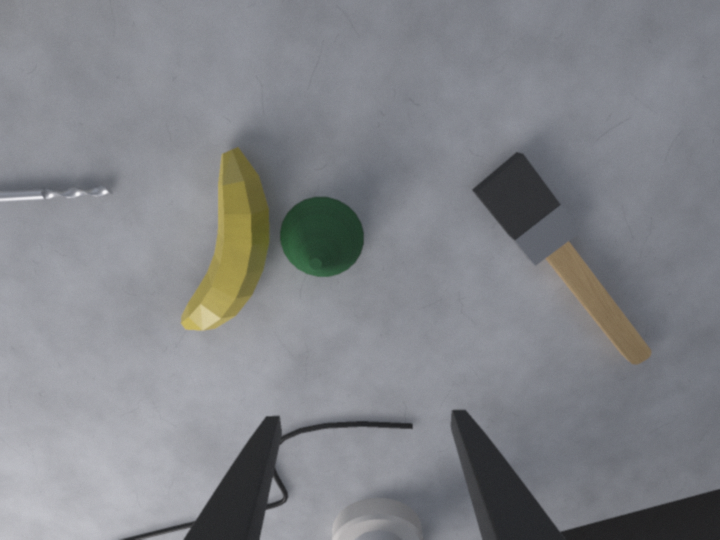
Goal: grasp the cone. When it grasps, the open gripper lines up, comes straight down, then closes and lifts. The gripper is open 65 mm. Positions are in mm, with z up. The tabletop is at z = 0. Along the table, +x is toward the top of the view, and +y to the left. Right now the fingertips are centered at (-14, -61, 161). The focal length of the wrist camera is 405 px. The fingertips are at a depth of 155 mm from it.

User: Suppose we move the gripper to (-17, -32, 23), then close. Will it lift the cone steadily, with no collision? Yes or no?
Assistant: No
